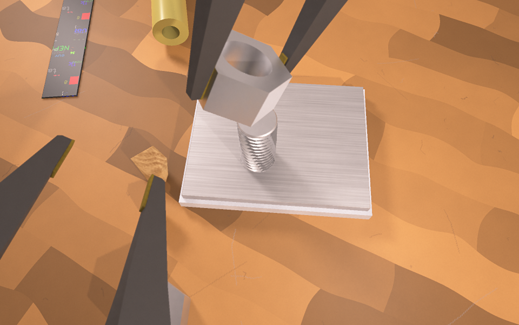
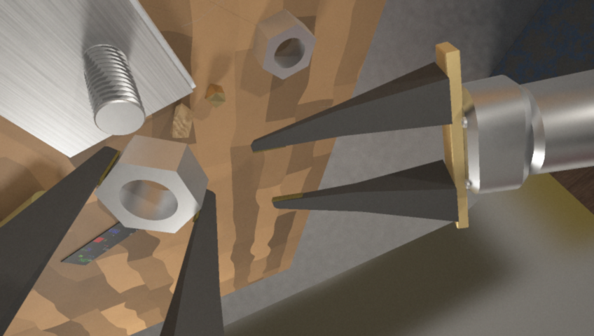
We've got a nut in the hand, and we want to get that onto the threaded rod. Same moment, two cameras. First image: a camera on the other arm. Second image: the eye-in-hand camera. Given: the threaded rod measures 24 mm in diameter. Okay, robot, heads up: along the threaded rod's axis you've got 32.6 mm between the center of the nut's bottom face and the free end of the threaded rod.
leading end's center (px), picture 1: x=231, y=93
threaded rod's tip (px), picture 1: x=257, y=119
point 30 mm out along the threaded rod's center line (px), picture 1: x=256, y=86
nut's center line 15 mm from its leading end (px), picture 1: x=242, y=68
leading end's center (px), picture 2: x=161, y=171
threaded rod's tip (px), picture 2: x=120, y=119
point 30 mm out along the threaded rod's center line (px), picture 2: x=132, y=163
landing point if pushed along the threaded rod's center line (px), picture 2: x=147, y=125
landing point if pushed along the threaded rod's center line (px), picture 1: x=235, y=128

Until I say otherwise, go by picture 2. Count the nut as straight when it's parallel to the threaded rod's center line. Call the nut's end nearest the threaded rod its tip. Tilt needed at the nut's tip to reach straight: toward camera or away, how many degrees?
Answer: Toward, 14°

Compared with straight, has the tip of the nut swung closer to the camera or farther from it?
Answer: farther

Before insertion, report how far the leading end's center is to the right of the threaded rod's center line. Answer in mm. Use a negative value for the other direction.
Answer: 11

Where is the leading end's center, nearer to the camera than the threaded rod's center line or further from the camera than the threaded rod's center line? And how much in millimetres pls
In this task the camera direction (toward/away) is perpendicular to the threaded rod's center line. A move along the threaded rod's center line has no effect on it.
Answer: 8 mm further

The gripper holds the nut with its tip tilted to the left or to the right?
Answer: The tip is tilted to the right.
